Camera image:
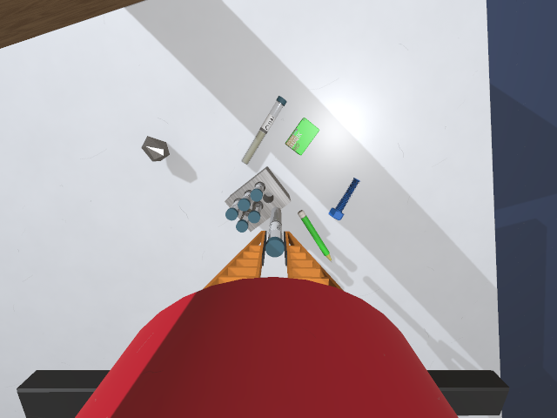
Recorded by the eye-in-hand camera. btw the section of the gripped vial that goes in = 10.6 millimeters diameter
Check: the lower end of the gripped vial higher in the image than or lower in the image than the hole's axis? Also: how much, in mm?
4 mm lower
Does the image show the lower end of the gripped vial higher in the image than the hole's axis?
no
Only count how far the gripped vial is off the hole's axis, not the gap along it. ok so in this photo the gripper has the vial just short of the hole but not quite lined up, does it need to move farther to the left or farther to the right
farther to the left
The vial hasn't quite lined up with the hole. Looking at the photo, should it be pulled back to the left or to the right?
It should be pulled back to the left.
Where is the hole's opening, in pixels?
(268, 197)
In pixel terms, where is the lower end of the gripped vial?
(276, 211)
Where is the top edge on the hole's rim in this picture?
(268, 192)
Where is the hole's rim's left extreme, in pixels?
(262, 197)
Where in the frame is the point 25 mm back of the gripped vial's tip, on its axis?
(276, 218)
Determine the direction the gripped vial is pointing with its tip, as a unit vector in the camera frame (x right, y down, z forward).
[-0.02, -0.28, 0.96]
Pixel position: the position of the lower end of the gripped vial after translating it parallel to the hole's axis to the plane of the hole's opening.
(276, 200)
